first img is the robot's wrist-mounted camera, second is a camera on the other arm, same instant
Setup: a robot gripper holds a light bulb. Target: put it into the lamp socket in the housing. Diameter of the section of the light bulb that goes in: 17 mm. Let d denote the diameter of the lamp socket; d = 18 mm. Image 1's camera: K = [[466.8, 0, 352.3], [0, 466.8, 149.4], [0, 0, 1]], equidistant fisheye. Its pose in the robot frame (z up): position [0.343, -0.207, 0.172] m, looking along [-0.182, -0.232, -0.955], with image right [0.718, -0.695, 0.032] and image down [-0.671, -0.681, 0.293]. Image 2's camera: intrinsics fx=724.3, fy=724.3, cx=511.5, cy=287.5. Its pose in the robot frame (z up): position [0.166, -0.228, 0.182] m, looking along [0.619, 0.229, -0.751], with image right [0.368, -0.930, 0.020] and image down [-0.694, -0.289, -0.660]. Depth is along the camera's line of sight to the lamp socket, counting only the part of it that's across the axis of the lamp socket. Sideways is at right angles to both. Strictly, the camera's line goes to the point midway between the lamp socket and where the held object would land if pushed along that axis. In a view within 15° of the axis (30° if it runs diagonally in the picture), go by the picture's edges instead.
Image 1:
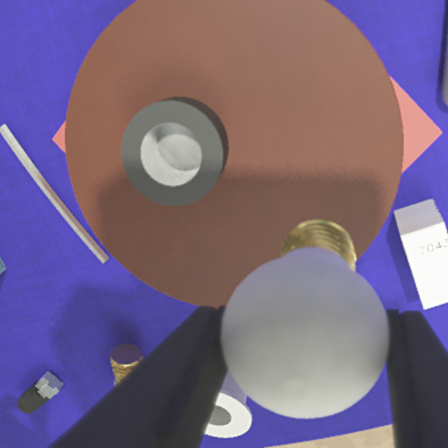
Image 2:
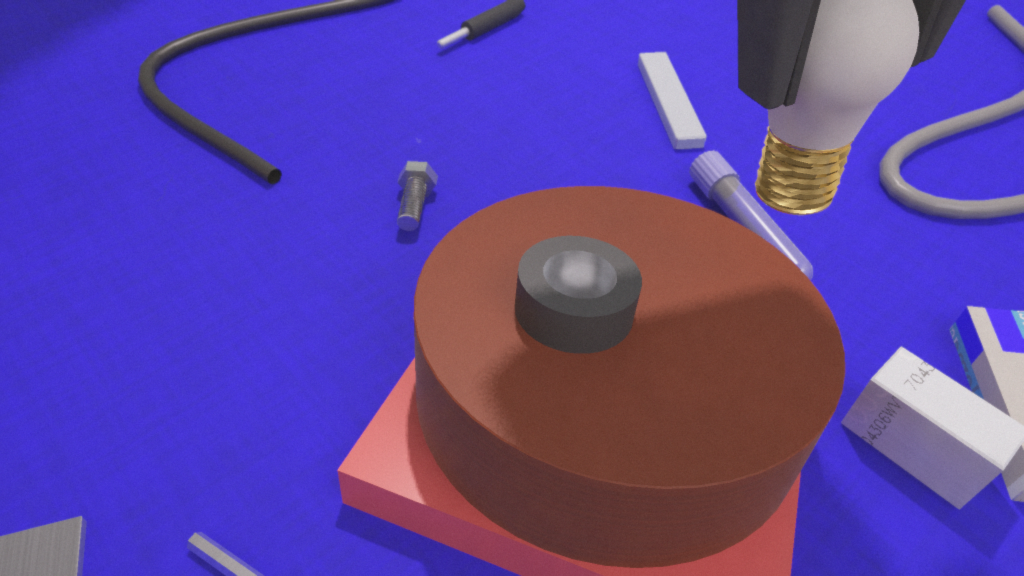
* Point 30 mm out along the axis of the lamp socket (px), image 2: [598, 167]
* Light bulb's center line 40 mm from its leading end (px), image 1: [302, 355]
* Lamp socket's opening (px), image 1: [170, 154]
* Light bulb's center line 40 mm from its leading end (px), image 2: [842, 16]
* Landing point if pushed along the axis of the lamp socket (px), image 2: [757, 283]
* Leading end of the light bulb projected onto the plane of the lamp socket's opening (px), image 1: [313, 213]
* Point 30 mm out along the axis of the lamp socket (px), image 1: [137, 183]
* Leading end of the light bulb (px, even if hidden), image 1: [319, 251]
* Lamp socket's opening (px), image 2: [580, 273]
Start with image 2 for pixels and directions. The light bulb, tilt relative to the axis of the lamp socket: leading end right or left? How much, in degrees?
Right, 5°
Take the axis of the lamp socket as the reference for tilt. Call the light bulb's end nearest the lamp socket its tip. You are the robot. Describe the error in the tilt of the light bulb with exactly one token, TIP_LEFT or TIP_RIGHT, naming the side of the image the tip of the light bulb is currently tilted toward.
TIP_RIGHT
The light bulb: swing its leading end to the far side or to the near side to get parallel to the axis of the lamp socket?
Near side
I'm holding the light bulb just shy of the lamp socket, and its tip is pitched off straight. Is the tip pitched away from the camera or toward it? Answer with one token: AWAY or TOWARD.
AWAY
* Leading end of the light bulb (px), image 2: [793, 193]
